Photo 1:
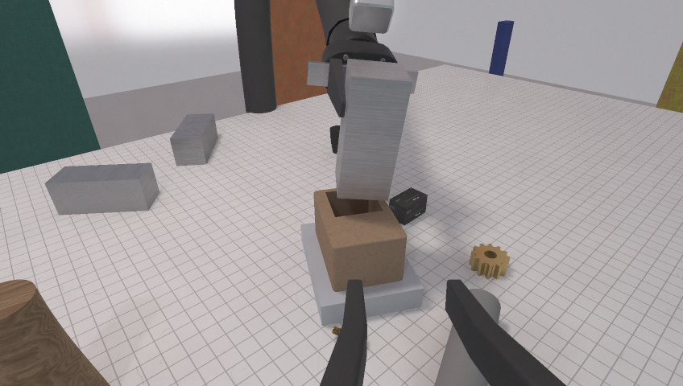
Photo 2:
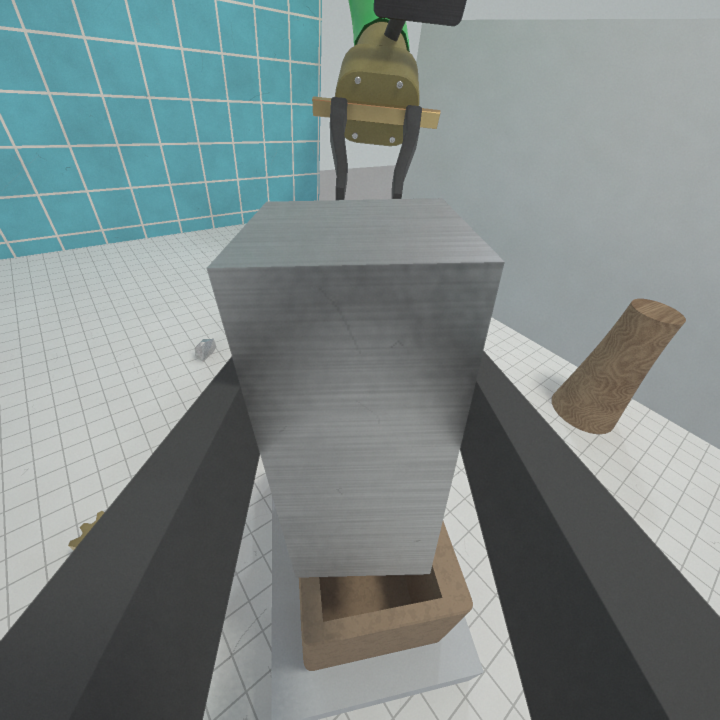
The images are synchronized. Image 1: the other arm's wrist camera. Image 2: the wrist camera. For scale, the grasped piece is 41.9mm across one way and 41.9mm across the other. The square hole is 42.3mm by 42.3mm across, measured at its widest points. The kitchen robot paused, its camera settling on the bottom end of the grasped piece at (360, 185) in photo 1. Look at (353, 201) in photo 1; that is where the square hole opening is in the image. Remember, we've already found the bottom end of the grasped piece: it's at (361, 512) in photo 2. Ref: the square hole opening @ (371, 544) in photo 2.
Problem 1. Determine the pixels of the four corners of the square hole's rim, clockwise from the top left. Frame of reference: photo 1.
(325, 192), (369, 186), (383, 210), (335, 217)

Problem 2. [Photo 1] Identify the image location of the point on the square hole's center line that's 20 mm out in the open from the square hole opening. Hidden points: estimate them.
(353, 181)

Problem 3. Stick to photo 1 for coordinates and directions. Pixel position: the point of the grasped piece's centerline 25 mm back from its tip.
(364, 160)

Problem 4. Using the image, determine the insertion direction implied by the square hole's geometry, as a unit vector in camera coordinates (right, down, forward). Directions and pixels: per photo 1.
[0.00, 0.86, 0.51]

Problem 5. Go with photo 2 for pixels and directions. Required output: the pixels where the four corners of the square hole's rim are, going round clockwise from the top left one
(312, 500), (408, 487), (442, 597), (323, 622)

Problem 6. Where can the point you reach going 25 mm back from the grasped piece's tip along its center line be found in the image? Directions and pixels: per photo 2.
(360, 469)

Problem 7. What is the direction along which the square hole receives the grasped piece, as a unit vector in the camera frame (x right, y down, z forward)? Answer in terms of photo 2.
[-0.09, 0.76, 0.64]

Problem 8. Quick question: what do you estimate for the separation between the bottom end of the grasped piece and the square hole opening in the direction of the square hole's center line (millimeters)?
18

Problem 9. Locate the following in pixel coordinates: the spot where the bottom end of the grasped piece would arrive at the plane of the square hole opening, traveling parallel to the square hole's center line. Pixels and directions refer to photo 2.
(357, 534)

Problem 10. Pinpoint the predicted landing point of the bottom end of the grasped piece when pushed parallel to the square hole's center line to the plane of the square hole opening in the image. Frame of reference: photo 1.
(360, 203)

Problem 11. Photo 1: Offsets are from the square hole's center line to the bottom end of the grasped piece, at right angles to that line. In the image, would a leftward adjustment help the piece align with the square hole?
Yes

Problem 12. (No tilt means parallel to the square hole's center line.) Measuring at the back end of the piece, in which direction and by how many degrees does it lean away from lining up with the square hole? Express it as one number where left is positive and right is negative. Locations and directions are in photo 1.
-6°

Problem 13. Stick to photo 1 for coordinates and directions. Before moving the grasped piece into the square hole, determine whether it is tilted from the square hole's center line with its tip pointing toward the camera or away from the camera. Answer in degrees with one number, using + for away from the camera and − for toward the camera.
3

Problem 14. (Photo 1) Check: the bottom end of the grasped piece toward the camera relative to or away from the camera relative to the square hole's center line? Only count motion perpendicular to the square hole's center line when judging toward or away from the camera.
Toward

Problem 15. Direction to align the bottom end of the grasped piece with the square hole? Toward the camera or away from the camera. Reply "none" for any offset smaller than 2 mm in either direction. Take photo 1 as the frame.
Away

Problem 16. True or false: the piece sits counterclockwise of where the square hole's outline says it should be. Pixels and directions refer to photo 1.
False.

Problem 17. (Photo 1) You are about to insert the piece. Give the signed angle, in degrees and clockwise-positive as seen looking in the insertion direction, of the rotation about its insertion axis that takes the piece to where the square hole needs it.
-10°

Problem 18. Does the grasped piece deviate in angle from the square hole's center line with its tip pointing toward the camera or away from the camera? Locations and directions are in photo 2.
Toward

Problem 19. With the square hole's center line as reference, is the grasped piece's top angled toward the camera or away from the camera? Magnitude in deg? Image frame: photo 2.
2 deg away

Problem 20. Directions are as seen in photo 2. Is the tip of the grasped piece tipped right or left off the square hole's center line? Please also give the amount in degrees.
7 deg right

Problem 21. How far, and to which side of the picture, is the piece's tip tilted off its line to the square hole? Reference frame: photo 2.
7° to the right
